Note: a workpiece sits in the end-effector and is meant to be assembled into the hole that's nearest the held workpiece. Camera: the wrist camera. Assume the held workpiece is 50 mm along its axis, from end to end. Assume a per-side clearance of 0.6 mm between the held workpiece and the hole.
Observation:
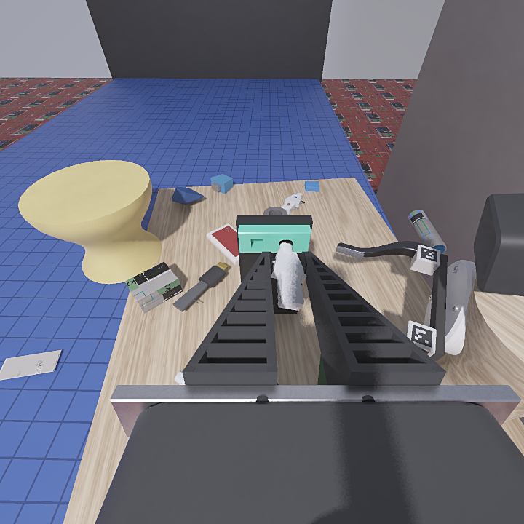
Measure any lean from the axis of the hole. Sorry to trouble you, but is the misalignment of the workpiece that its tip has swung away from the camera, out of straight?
No

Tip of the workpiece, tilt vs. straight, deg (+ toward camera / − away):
3°

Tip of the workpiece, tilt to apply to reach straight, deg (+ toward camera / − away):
-3°

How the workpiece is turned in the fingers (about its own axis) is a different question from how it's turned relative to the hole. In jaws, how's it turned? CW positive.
+18°

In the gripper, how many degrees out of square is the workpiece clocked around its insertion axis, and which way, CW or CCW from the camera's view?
18° CW

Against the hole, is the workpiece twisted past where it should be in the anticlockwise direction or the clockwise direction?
clockwise

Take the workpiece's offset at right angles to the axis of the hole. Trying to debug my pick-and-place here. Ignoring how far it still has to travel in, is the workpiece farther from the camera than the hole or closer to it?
Farther
